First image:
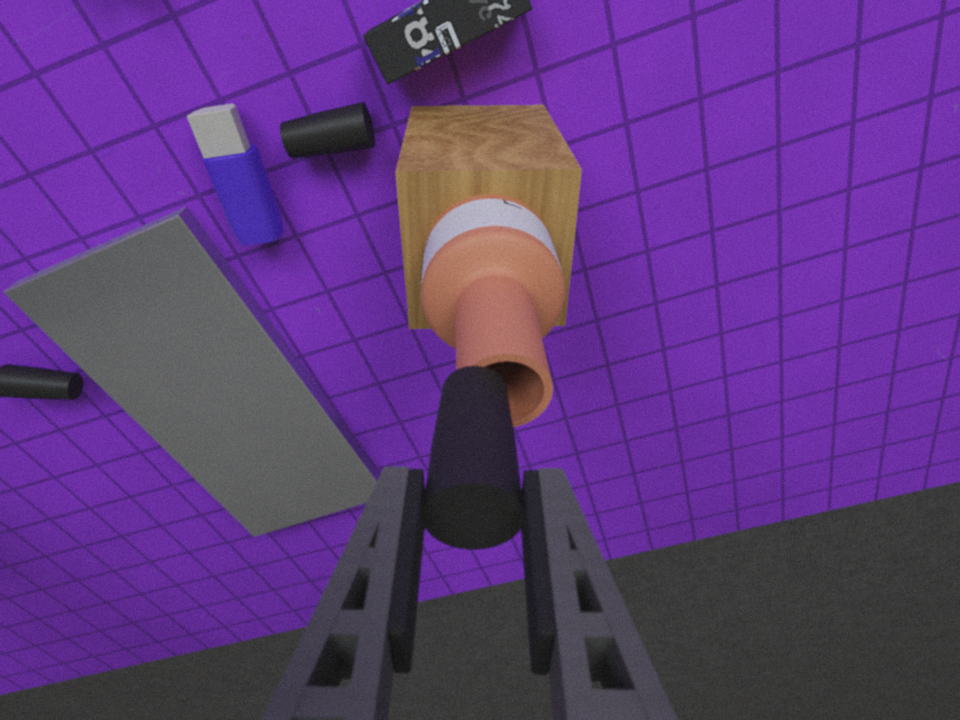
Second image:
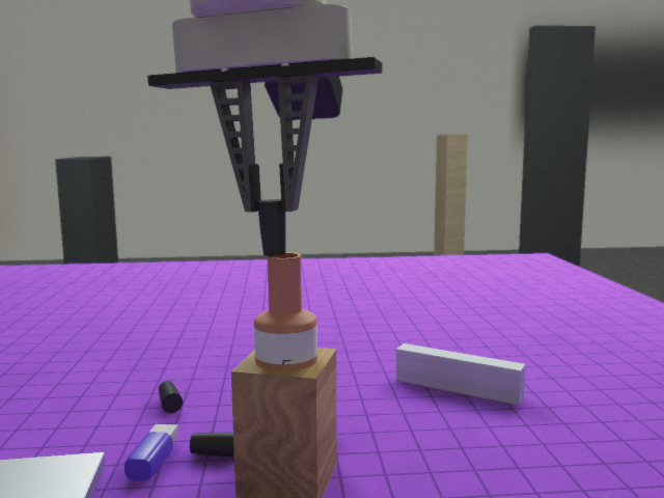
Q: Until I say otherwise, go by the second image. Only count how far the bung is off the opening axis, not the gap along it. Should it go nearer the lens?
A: Yes

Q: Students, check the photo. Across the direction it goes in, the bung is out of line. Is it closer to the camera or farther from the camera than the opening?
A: Farther

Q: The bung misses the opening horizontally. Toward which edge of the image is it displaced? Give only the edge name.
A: left

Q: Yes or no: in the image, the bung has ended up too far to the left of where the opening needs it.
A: Yes

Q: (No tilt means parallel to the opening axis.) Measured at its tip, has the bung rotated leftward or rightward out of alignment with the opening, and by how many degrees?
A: Rightward, 2°

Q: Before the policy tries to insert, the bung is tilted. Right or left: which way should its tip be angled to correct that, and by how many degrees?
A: Left, 2 degrees
